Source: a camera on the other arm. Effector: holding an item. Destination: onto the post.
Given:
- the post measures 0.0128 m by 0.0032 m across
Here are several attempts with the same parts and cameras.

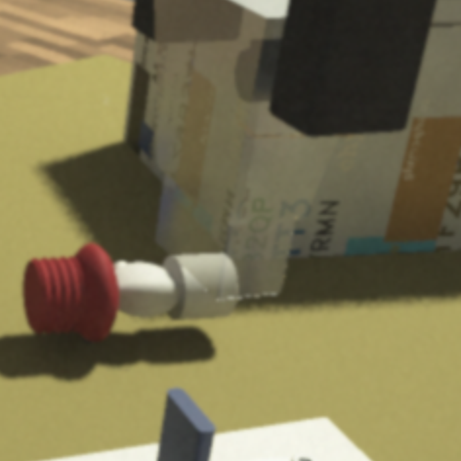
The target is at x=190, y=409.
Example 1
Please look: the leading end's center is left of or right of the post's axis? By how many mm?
0 mm

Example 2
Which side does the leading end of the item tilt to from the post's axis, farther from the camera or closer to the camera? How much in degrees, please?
0°
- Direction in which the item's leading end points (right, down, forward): [-0.06, 0.89, 0.44]

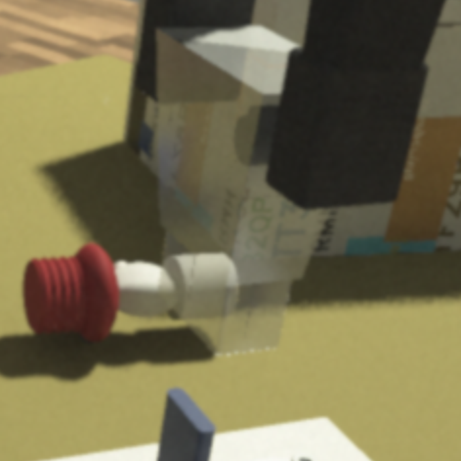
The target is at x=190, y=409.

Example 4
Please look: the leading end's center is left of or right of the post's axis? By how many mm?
Right, 1 mm

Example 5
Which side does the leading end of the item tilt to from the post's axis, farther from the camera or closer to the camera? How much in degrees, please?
0°
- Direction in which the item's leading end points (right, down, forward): [-0.06, 0.89, 0.44]

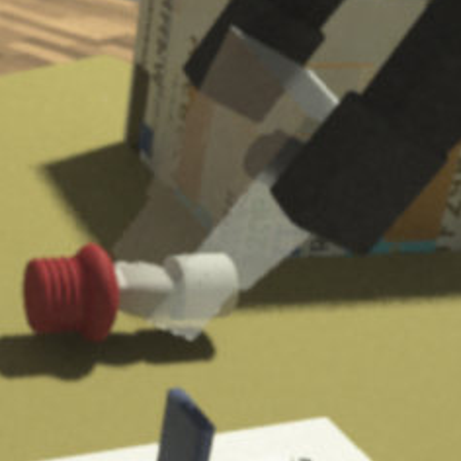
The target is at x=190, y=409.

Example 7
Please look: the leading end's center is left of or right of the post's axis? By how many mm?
Left, 9 mm
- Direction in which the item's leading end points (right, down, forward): [-0.51, 0.75, 0.43]

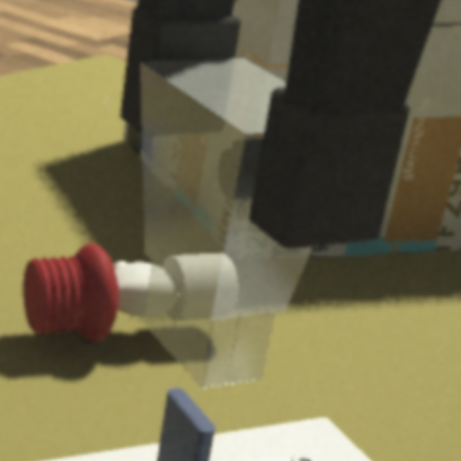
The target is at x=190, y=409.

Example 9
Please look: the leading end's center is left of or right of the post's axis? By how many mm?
0 mm

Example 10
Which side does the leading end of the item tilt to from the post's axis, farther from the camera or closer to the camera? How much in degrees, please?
0°
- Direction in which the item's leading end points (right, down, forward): [-0.06, 0.89, 0.45]

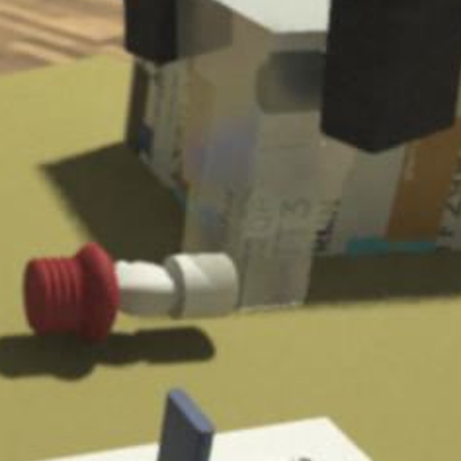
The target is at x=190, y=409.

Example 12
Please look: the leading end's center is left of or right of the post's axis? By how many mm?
Right, 4 mm

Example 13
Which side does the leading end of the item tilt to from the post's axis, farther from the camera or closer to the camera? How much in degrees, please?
Farther, 1°
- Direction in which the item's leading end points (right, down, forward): [-0.02, 0.89, 0.45]

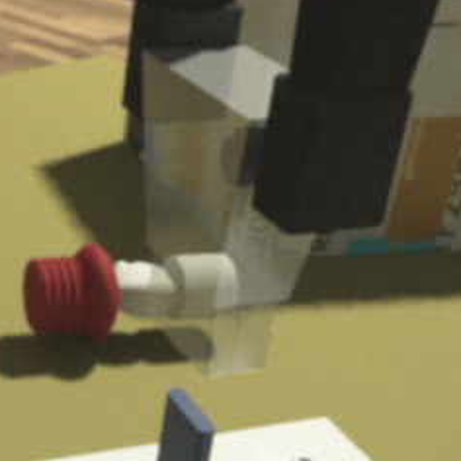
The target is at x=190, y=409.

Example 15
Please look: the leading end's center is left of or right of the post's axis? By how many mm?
0 mm

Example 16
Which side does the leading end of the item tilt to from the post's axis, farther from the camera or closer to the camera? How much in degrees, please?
0°
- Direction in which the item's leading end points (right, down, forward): [-0.06, 0.89, 0.45]

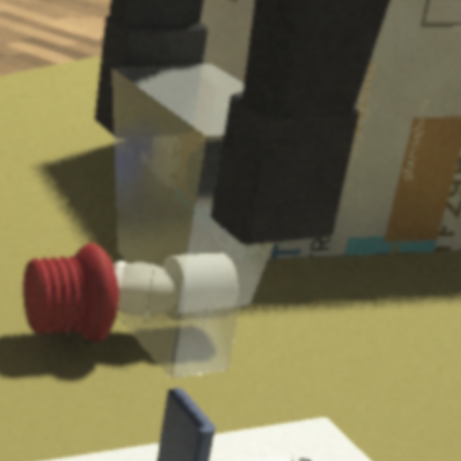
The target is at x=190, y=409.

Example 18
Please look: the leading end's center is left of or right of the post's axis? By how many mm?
Left, 5 mm

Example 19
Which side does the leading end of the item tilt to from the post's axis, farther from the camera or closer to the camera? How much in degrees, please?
0°
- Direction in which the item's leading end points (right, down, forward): [-0.06, 0.89, 0.44]

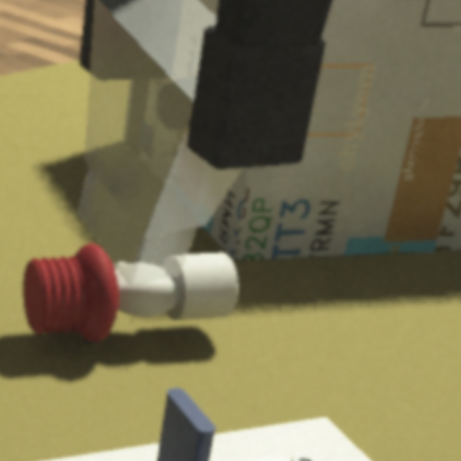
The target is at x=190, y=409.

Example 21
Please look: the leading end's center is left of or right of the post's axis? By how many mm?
Left, 15 mm

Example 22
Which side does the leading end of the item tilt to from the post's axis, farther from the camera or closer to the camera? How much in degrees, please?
Farther, 14°
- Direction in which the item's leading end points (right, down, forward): [-0.15, 0.74, 0.66]
